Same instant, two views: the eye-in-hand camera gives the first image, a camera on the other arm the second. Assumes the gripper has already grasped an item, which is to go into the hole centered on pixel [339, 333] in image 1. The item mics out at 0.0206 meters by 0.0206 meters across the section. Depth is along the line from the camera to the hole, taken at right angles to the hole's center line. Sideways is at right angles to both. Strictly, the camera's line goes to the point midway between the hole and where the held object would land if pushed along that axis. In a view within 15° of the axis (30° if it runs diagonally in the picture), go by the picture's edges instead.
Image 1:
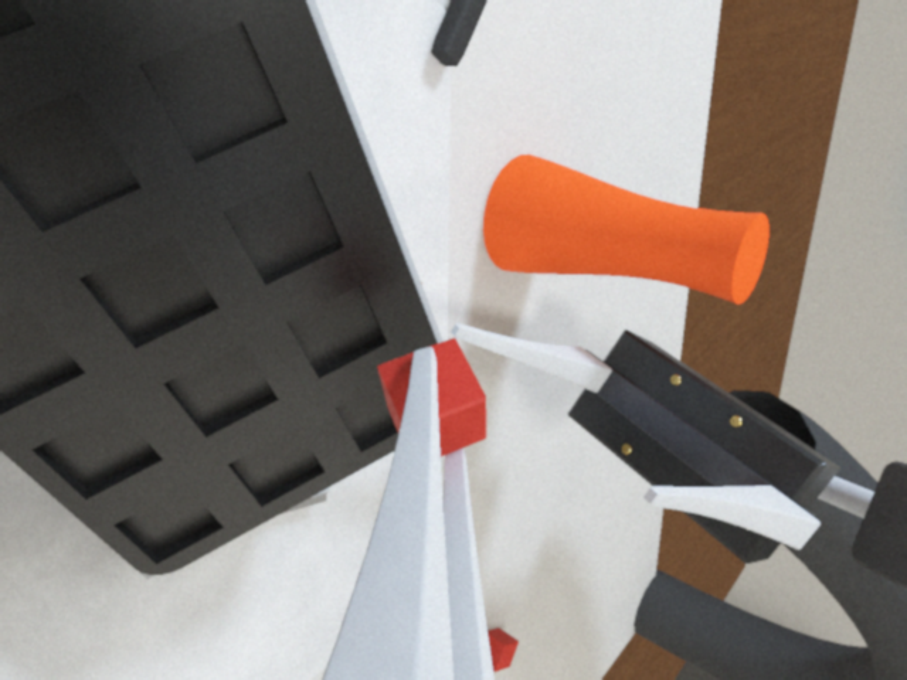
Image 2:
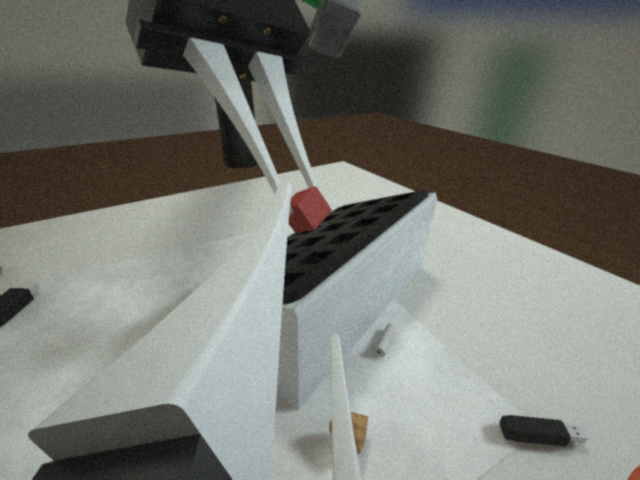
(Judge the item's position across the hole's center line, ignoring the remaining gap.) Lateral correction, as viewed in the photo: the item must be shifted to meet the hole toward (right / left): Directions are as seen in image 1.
Left
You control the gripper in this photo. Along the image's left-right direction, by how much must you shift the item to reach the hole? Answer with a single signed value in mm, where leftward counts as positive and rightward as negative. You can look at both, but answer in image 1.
+12.8 mm
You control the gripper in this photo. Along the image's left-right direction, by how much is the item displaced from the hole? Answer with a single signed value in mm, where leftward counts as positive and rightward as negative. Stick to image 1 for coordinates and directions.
-12.8 mm
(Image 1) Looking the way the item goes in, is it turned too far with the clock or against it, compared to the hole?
With it
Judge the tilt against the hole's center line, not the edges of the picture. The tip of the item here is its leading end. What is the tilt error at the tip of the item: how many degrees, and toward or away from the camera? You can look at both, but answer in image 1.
15° toward the camera
